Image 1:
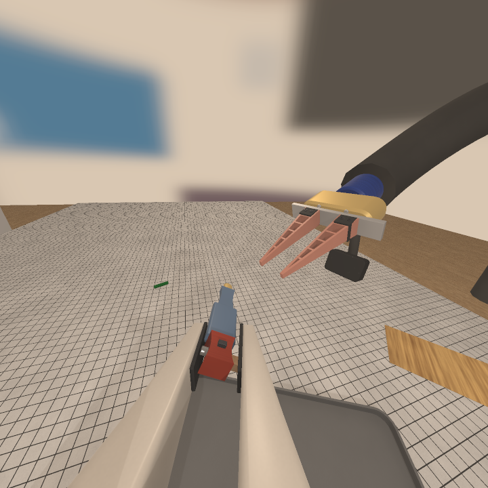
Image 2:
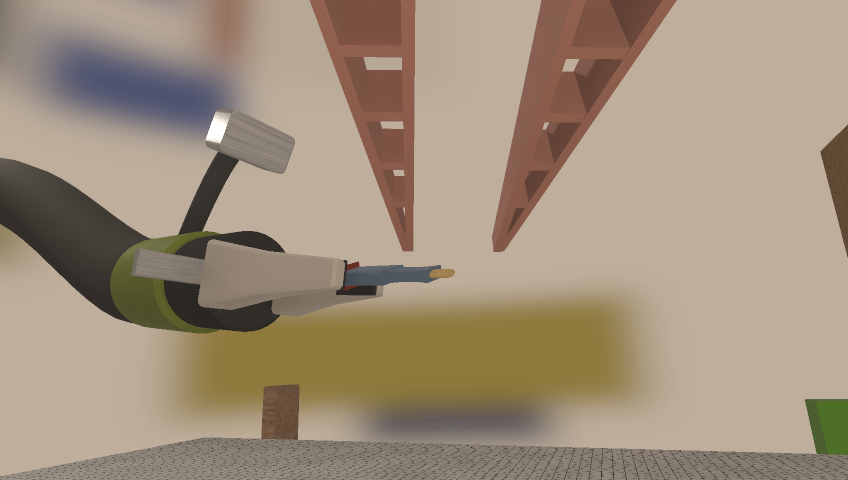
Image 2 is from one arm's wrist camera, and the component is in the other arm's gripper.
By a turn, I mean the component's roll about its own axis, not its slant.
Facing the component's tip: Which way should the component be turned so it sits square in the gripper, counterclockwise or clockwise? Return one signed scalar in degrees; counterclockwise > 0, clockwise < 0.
-21
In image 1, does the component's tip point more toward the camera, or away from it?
Away
